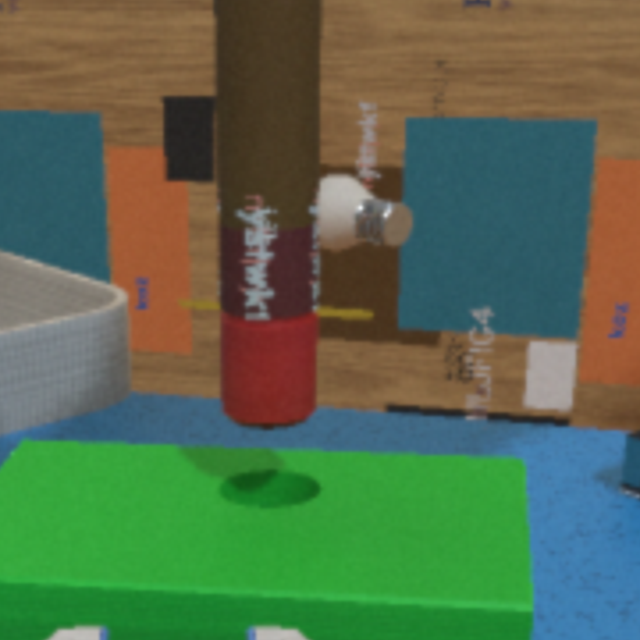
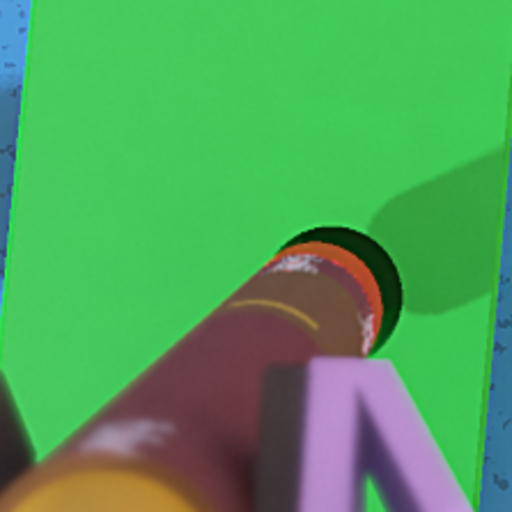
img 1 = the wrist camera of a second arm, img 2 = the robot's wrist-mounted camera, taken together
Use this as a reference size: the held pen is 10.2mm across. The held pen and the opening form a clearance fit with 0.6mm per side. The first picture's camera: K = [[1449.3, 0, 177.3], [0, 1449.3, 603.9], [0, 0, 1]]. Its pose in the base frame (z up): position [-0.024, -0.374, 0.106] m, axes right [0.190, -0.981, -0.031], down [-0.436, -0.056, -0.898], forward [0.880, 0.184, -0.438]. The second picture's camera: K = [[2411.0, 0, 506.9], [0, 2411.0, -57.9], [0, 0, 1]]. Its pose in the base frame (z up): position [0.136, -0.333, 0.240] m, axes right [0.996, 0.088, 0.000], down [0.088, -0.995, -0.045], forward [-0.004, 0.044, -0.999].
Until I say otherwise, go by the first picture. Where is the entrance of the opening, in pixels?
(269, 488)

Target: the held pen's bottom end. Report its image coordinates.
(269, 416)

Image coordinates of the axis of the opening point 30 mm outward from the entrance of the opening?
(268, 211)

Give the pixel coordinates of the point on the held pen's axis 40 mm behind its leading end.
(267, 16)

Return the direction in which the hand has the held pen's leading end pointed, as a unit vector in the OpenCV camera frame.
[0.03, 0.90, 0.44]

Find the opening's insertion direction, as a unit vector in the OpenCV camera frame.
[0.03, 0.90, 0.44]

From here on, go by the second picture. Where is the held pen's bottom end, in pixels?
(315, 308)

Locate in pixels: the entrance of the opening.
(331, 297)

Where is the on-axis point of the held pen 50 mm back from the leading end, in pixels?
(243, 405)

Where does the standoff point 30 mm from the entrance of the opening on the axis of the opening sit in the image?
(299, 342)

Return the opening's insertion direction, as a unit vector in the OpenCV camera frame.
[0.00, 0.04, 1.00]

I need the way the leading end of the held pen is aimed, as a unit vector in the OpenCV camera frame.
[0.00, 0.04, 1.00]

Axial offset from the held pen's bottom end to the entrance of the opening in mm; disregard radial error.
8.5 mm

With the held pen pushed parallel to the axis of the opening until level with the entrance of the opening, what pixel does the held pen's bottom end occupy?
(324, 297)

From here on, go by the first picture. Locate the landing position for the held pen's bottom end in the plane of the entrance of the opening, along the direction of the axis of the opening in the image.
(269, 490)
